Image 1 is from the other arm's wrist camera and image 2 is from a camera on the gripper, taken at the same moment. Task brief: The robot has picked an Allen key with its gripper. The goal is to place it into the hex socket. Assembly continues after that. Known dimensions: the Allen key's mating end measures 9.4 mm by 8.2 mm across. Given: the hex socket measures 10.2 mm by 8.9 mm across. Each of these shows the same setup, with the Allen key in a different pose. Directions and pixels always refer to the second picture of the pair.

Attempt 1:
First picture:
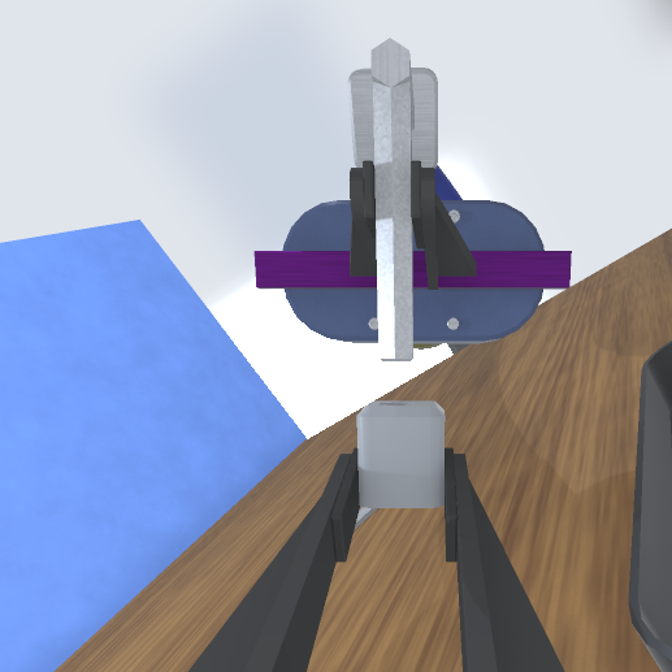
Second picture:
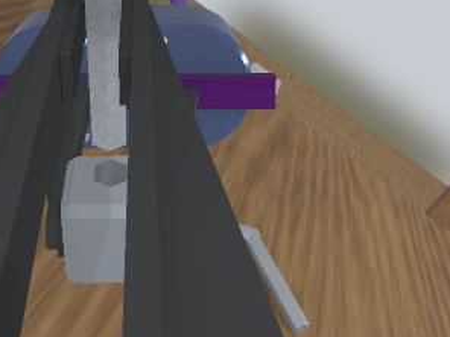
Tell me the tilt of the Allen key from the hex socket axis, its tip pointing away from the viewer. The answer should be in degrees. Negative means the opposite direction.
0
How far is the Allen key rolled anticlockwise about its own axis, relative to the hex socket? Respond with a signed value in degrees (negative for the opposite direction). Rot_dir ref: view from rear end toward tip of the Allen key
0
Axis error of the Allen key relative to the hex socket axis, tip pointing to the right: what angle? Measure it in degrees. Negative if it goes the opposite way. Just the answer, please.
0

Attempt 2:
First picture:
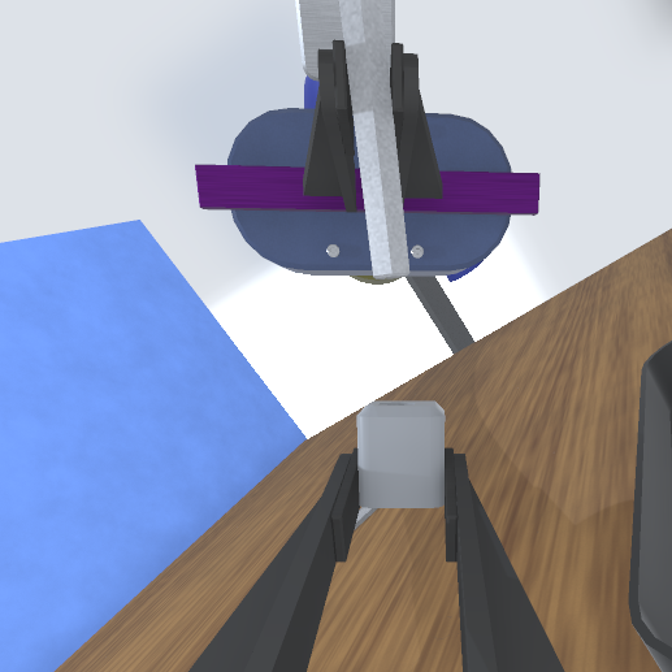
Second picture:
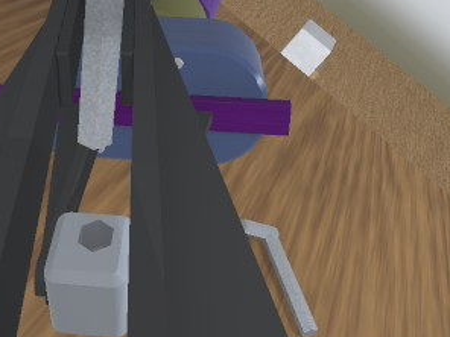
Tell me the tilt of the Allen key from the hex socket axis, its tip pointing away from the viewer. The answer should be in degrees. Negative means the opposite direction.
-4
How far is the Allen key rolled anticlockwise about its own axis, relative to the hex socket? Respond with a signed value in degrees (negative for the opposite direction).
6
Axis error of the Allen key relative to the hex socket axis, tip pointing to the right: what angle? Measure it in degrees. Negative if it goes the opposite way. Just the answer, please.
-7

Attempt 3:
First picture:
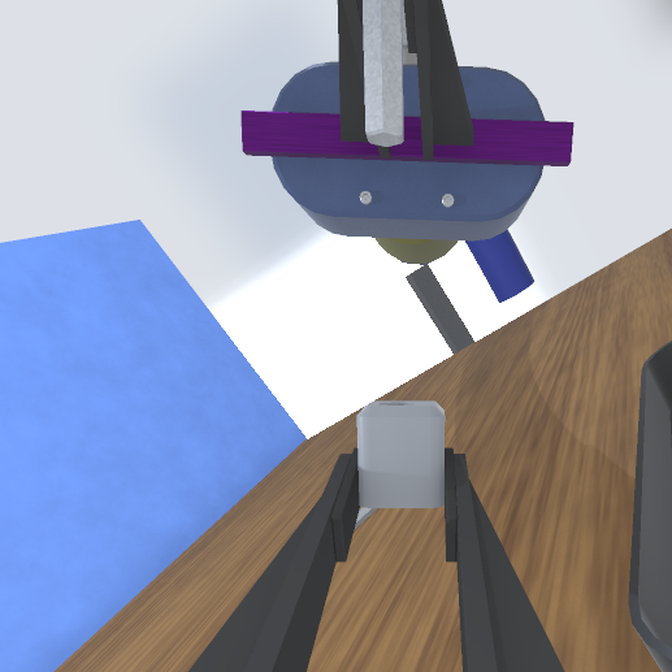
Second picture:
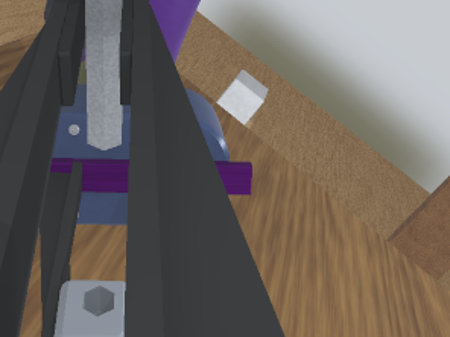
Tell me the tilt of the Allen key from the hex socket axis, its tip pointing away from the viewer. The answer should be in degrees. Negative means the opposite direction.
0
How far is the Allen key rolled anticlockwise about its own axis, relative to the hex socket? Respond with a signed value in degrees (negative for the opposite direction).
0
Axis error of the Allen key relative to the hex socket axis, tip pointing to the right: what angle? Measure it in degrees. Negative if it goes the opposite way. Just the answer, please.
0

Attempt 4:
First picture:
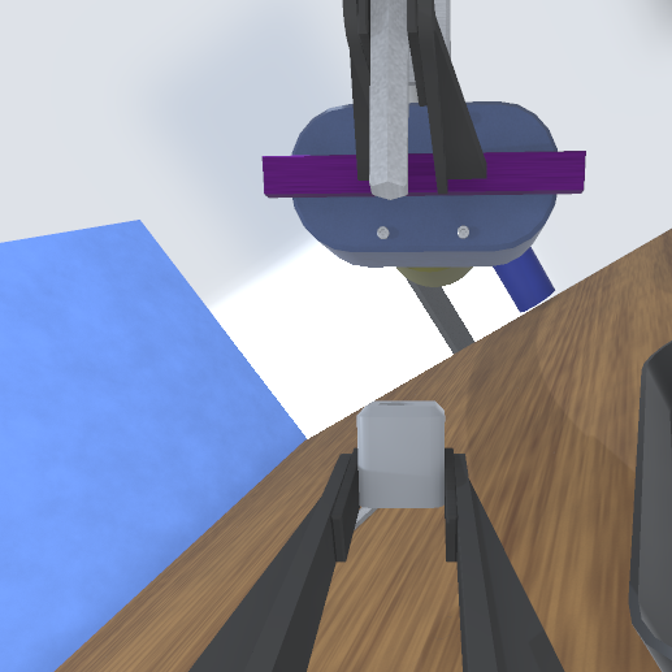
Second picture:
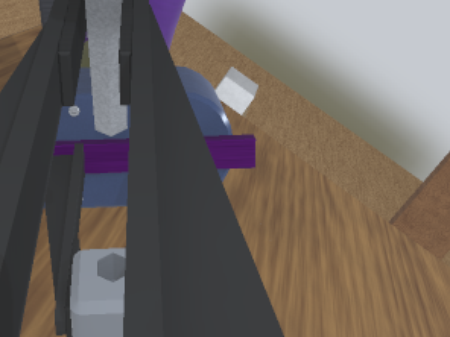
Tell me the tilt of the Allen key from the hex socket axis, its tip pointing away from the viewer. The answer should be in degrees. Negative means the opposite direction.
11
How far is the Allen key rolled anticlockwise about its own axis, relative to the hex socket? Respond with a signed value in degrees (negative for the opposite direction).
0
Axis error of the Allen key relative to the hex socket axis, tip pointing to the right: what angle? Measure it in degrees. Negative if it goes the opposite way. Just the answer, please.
1
